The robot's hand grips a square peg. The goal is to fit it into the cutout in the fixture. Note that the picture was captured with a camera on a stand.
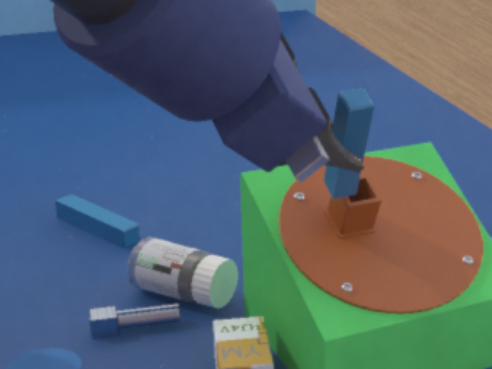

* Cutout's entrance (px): [358, 190]
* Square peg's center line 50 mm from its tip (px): [351, 123]
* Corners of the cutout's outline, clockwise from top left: [340, 182], [365, 177], [376, 197], [351, 202]
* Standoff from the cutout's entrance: 3.1 mm
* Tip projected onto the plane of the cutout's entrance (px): [338, 192]
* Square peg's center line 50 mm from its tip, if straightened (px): [358, 119]

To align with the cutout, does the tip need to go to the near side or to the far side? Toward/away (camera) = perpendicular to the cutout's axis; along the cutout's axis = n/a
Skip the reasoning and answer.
Far side

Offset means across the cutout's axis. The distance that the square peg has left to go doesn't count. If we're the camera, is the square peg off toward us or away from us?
toward us

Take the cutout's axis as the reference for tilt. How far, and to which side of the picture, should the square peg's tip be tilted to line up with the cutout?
3° to the left

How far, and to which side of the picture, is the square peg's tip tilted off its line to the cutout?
3° to the right

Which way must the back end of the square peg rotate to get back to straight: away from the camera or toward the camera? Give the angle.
Away from the camera, 5°
